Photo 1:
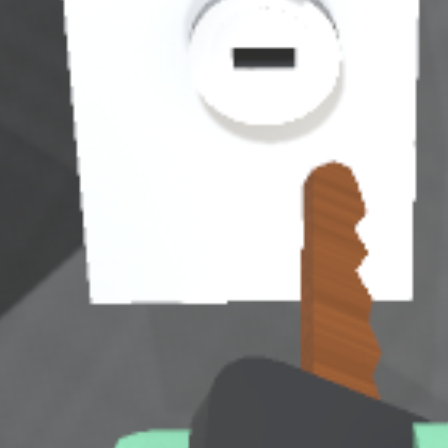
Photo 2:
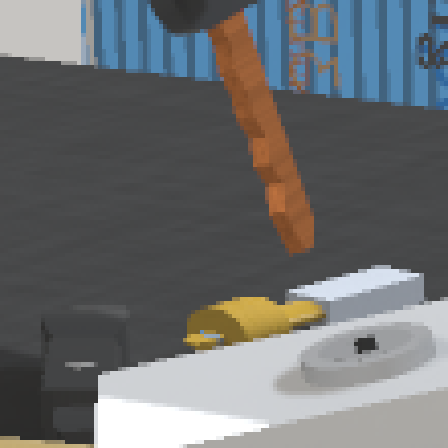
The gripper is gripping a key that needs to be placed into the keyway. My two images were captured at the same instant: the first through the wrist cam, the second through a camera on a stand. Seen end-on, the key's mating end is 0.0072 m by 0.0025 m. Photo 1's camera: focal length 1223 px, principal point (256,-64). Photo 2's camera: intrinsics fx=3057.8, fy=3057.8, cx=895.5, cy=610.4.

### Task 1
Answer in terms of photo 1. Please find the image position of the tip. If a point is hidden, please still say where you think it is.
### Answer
(336,172)

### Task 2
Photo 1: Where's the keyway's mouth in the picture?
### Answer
(264,58)

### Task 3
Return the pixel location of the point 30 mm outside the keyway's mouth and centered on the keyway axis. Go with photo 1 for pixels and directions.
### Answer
(264,200)

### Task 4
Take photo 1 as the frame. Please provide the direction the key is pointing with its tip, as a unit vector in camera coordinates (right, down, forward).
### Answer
[0.04, -0.45, 0.89]

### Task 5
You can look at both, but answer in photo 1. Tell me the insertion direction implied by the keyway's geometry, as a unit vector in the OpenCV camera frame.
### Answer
[0.01, -0.37, 0.93]

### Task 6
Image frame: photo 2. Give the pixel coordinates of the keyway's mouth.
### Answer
(365,344)

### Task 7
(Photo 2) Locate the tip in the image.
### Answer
(301,249)

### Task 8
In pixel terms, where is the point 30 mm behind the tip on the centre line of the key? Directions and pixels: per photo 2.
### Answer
(226,30)

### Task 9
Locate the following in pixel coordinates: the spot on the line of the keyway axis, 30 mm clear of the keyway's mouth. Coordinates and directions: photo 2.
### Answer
(316,132)

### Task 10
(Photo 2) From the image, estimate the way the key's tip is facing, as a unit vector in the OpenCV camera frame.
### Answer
[0.25, 0.90, 0.37]

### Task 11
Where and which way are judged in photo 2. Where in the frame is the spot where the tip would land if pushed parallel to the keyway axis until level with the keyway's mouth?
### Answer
(329,368)

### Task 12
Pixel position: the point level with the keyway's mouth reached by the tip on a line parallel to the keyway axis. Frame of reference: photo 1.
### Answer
(328,96)

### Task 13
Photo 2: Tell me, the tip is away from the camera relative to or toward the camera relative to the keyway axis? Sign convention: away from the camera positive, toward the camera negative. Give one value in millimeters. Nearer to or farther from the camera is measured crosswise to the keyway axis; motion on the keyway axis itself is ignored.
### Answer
-7.8

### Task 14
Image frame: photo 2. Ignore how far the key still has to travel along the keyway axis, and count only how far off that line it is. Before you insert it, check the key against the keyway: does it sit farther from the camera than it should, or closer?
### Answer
Closer

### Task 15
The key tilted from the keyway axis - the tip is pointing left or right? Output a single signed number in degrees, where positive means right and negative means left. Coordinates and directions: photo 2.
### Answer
5

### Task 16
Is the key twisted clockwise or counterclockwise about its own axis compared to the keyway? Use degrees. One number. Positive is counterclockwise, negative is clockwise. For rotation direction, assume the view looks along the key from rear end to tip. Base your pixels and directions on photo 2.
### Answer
-28

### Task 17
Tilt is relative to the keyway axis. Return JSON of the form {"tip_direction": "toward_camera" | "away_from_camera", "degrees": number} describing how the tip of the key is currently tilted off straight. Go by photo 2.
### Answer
{"tip_direction": "toward_camera", "degrees": 2}

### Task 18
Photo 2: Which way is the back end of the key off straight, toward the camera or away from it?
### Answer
Away from the camera, by 2°.

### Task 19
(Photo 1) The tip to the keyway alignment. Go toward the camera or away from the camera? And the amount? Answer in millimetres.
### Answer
toward, 5.7 mm

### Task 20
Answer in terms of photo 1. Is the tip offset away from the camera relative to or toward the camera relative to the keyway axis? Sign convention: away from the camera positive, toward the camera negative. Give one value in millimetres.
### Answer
5.7
